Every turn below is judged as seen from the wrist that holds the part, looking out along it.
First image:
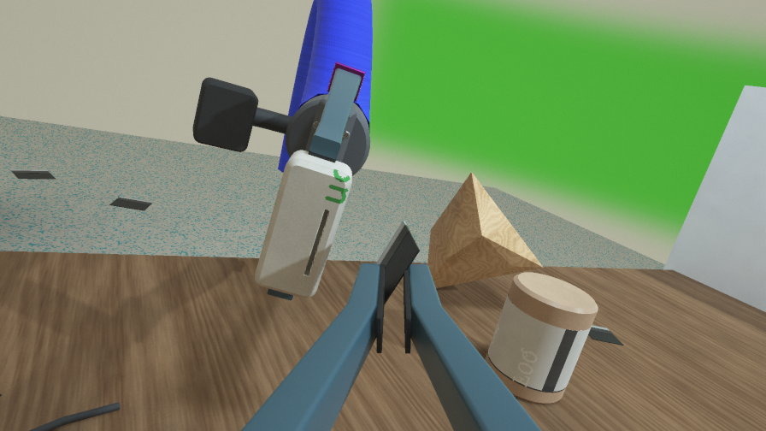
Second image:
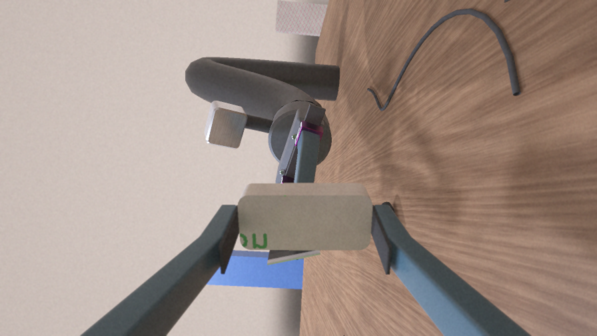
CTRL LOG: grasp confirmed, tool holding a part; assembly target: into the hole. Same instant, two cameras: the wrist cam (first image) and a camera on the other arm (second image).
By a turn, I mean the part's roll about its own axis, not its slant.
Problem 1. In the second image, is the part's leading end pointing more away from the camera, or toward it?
Toward
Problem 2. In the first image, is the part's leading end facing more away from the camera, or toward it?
Away
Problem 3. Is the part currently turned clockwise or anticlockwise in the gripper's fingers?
Clockwise
